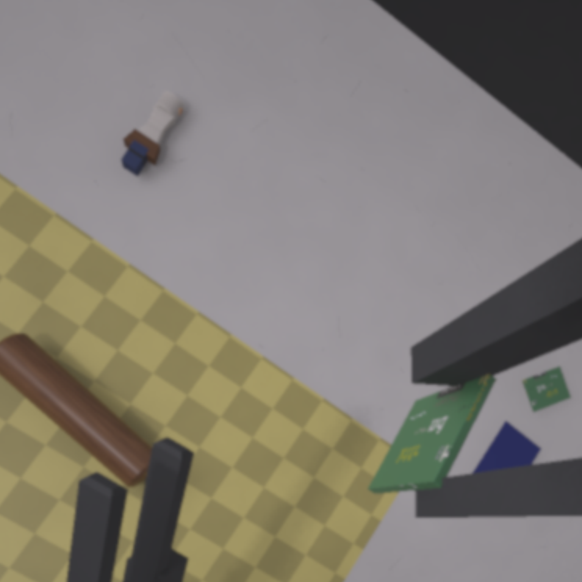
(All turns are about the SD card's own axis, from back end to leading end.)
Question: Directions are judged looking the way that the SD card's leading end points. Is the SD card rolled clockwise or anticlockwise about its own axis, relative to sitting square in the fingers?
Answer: Clockwise
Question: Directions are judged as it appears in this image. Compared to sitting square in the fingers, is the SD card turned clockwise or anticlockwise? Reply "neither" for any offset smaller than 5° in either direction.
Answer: Clockwise
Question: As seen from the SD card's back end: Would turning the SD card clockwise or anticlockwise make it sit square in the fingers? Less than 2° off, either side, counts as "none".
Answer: Anticlockwise
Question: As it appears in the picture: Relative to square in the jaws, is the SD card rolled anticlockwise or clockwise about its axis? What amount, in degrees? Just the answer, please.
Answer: Clockwise, 31°
